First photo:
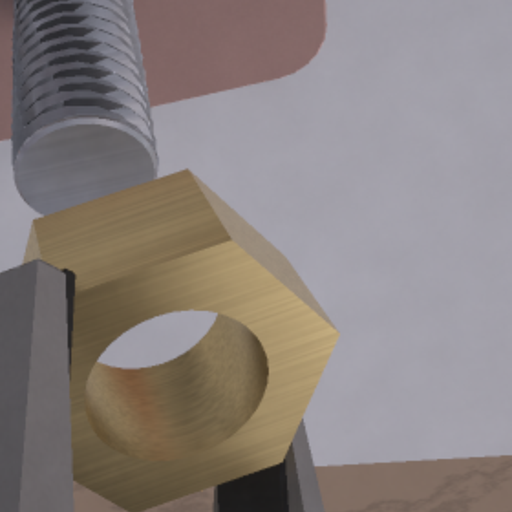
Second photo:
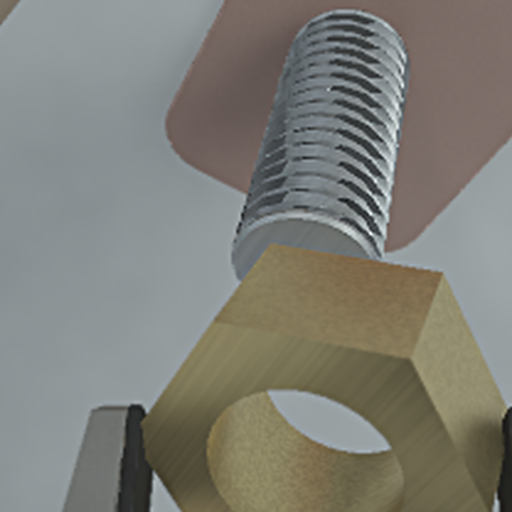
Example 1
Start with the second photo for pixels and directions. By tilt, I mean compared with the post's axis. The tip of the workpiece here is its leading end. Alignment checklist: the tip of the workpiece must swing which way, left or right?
left
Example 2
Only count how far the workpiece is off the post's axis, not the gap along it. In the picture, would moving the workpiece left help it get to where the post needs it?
Yes
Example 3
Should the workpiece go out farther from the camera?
Yes
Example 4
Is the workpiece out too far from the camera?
No
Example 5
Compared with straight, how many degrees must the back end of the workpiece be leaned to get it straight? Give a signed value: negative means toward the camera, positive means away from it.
+16°
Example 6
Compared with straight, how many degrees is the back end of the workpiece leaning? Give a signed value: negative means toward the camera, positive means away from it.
-16°
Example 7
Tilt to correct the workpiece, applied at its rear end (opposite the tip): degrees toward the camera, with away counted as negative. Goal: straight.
-16°
